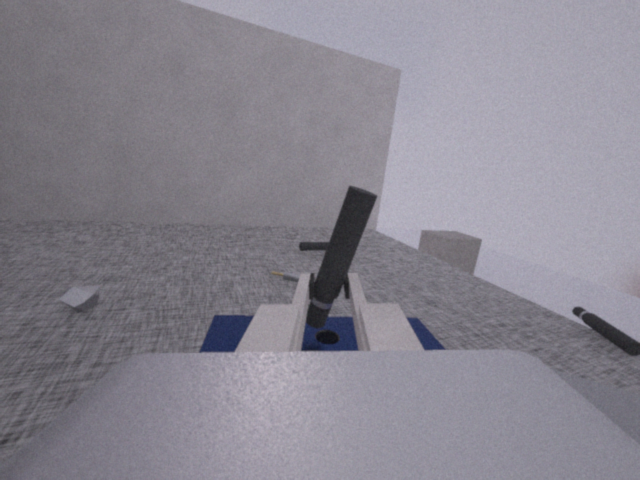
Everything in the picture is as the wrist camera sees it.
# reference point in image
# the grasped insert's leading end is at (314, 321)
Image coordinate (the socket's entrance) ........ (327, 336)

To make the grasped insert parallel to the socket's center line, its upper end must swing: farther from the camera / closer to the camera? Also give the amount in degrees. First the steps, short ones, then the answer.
If it were straight, the grasped insert would be seen about 60° from end-on
It's seen about 57° from end-on
Its upper end leans 60 - 57 = 3° closer to the camera, so its bottom points farther from the camera
So: Farther, 3°
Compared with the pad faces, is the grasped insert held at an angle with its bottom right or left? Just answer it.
Left
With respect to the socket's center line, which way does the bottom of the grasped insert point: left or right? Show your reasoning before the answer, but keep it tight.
Bottom at (314, 321)
50 mm back along its center line: (342, 247)
If it were straight, that would be at (323, 241)
The difference has a component of 19.0 px right
At about 1.8 px/mm, that's 19.0 / 1.8 = 10.6 mm
Its upper end leans asin(10.6 / 50) = 12° that way, so its bottom points left
So: Left
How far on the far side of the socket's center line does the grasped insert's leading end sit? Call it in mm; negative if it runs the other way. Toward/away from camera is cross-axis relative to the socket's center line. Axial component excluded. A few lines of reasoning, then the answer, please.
Bottom at (314, 321), socket at (327, 336)
Gap along the axis ≈ 9.5 mm
Pushed straight in, it lands at (312, 335)
Its miss has a component of 0.7 px closer to the camera
Scale that way ≈ 0.94 px/mm
Offset = 0.7 / 0.94 = 0.7 mm
So: -0.7
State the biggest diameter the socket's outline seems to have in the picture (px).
23 px
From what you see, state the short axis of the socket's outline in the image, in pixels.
13 px
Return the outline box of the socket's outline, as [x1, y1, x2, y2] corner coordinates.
[315, 330, 338, 343]
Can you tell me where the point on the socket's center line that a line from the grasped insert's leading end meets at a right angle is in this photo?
(329, 322)
